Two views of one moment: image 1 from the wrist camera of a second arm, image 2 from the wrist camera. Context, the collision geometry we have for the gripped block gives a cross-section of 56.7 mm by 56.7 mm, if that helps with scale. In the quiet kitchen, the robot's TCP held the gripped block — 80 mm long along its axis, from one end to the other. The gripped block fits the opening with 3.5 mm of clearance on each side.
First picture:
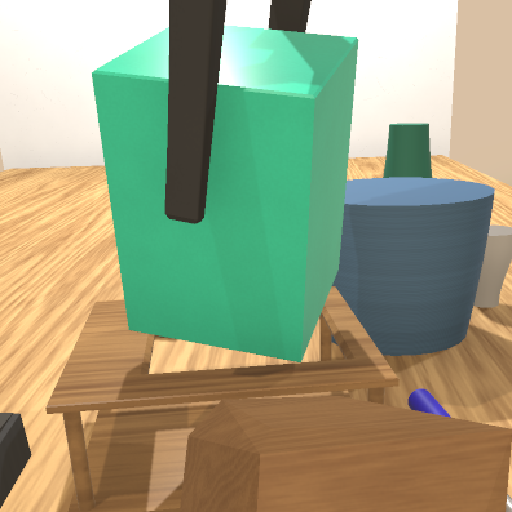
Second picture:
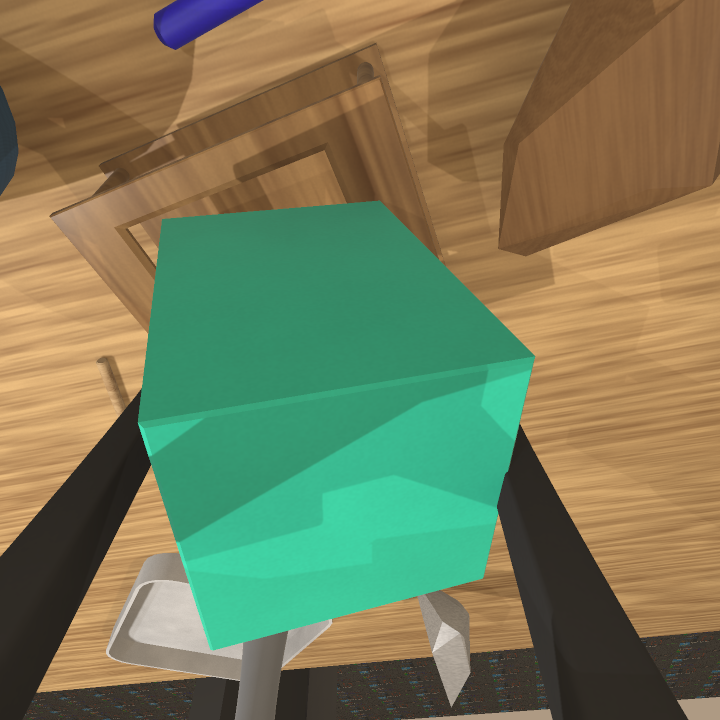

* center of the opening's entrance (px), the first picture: (242,330)
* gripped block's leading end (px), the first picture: (241,298)
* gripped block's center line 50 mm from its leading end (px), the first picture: (238,159)
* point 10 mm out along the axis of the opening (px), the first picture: (241,304)
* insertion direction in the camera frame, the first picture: [0.03, 0.93, 0.37]
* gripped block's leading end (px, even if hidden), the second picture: (284,304)
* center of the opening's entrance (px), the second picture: (271,284)
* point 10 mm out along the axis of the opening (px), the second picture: (267,302)
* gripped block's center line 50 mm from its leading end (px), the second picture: (319,410)
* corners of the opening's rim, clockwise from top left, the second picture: (123,230), (324,151), (399,329), (234,378)
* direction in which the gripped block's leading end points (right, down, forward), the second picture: [-0.27, -0.54, 0.80]
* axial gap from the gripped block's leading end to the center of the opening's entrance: 13.7 mm
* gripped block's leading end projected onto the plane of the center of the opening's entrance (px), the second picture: (289,278)
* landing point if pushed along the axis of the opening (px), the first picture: (243,336)

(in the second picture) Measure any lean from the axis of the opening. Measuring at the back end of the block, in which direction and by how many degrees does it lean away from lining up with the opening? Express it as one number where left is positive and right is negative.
-12.9°

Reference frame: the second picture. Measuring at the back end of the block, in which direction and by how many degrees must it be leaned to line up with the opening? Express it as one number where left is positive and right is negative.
+12.9°

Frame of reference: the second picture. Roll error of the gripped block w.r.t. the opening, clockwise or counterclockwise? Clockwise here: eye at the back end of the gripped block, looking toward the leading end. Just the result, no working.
clockwise

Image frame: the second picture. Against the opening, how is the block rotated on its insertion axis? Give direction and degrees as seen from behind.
Clockwise 22.0°

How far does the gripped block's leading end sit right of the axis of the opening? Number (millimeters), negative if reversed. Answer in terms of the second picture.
4.9

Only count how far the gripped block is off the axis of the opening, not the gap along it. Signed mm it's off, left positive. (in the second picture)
-4.9 mm

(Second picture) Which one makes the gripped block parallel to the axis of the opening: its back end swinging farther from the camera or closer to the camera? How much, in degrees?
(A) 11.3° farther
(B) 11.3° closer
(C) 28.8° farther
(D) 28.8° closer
A

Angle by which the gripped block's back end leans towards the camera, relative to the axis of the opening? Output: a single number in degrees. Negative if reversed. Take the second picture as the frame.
11.3

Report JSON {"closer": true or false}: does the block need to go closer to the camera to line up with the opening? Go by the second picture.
{"closer": false}

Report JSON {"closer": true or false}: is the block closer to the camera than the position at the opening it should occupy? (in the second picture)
{"closer": true}

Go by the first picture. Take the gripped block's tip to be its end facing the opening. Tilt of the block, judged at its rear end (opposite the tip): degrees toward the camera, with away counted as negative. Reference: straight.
16.9°

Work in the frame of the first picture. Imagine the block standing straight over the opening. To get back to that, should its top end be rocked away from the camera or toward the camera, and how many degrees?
Away from the camera, 16.9 degrees.
